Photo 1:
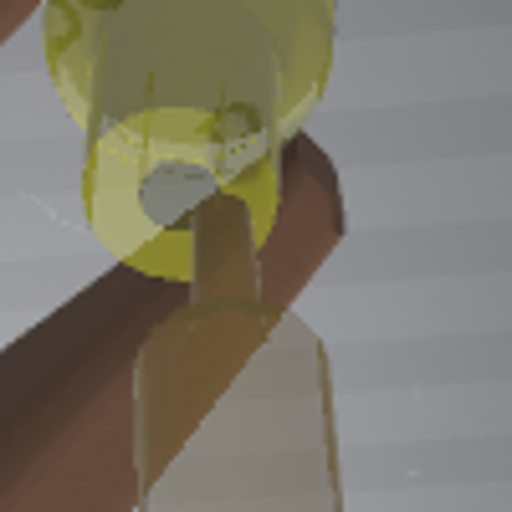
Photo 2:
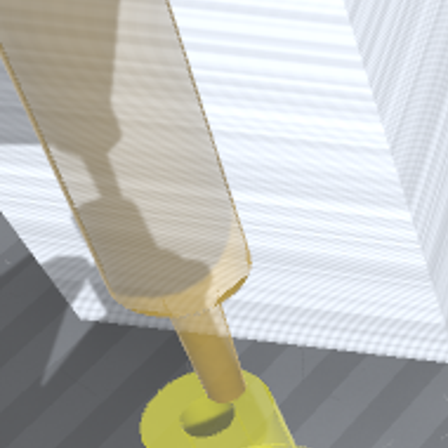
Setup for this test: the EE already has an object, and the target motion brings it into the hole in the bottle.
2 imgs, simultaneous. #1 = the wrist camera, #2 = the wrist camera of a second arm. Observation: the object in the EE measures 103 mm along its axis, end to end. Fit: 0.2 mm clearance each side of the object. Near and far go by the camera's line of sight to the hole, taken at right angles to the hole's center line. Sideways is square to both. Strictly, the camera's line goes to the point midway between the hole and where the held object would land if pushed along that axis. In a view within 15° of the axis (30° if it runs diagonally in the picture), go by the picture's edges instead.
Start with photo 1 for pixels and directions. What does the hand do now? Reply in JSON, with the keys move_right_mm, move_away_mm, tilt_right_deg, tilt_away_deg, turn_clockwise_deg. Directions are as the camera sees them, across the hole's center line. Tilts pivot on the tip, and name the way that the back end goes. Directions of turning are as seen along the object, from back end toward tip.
{"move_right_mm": -2.3, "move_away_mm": 0.0, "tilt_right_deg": -4, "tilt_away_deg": -2, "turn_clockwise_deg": 0}
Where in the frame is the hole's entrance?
(180, 196)
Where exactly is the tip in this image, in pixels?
(222, 218)
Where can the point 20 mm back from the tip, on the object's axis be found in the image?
(238, 469)
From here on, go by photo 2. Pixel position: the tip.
(226, 388)
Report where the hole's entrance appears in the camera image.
(207, 416)
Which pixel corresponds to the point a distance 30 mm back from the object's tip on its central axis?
(99, 64)
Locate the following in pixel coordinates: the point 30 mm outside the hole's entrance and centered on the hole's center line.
(39, 109)
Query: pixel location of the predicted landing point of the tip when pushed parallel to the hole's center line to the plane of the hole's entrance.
(232, 401)
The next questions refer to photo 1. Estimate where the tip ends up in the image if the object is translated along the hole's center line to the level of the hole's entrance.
(222, 199)
